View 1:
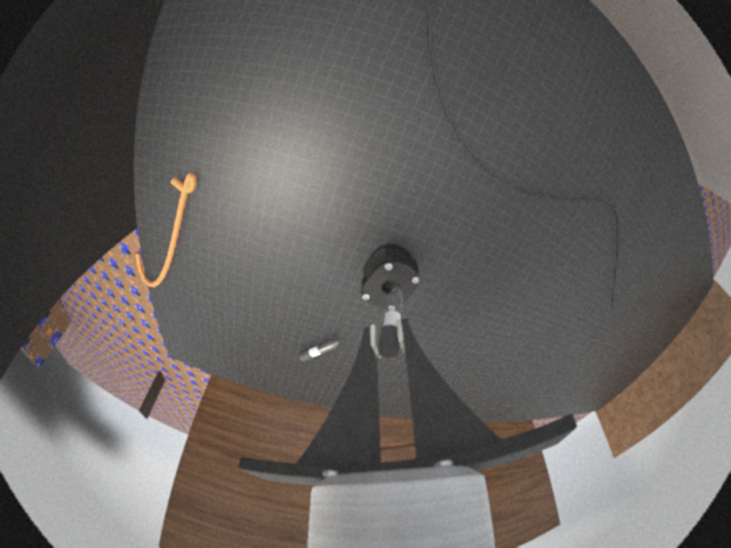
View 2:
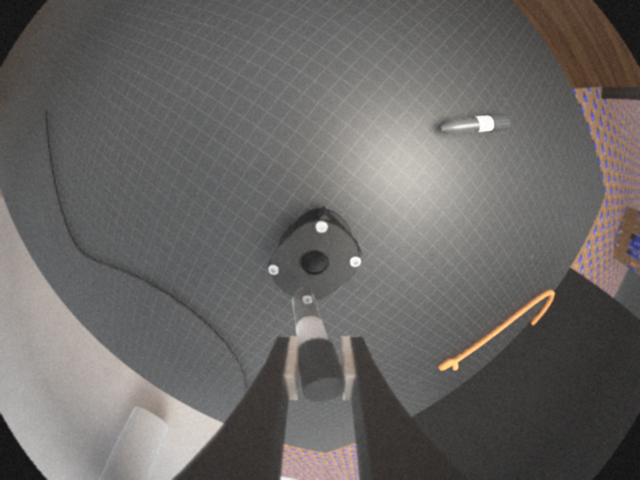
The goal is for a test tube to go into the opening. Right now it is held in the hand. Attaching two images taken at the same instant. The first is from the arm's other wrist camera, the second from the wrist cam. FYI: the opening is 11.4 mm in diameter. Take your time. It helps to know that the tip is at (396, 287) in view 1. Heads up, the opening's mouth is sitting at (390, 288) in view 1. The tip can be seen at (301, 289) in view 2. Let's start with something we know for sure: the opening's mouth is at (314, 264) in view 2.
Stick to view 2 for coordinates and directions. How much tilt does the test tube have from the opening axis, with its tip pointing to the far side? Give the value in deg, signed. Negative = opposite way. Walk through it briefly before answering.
Tip at (301, 289)
30 mm back along its center line: (313, 342)
If it were straight, that would be at (293, 345)
The difference has a component of 3.2 px to the near side
At about 2.32 px/mm, that's 3.2 / 2.32 = 1.4 mm
Its rear end leans asin(1.4 / 30) = 3° that way, so its tip points to the far side
Answer: +3

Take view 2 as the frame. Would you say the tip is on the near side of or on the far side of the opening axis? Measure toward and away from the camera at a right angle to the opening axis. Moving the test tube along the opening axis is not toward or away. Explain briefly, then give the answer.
View 2: tip at (301, 289), opening at (314, 264)
View 1: tip at (396, 287), opening at (390, 288)
Let g be the gap along the axis, d the offset away from view 2's camera, and s the offset to the right in view 2
s ≈ -4.3 mm
In view 2 it looks 10.2 mm out along the axis: 0.45 g + 0.89 d + 0.05 s = 10.2
In view 1 it looks -0.1 mm out along the axis: 0.62 g - 0.78 d + 0.04 s = -0.1
Solving: g = 9.1 mm, d = 7.1 mm
Answer: far side

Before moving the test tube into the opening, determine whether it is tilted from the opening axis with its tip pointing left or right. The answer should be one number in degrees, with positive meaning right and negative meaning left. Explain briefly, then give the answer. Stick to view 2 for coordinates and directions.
Tip at (301, 289)
30 mm back along its center line: (313, 342)
If it were straight, that would be at (293, 345)
The difference has a component of 19.2 px right
At about 3.53 px/mm, that's 19.2 / 3.53 = 5.4 mm
Its rear end leans asin(5.4 / 30) = 10° that way, so its tip points left
Answer: -10
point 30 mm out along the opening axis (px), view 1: (393, 321)
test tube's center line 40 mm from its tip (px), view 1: (389, 340)
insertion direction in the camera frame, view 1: [0.01, -0.57, 0.82]
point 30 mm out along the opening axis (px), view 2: (311, 308)
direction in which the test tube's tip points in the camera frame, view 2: [-0.19, -0.32, 0.93]
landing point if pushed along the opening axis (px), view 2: (302, 277)
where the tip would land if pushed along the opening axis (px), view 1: (395, 278)

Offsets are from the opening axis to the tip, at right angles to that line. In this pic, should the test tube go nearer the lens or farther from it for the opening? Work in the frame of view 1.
Farther
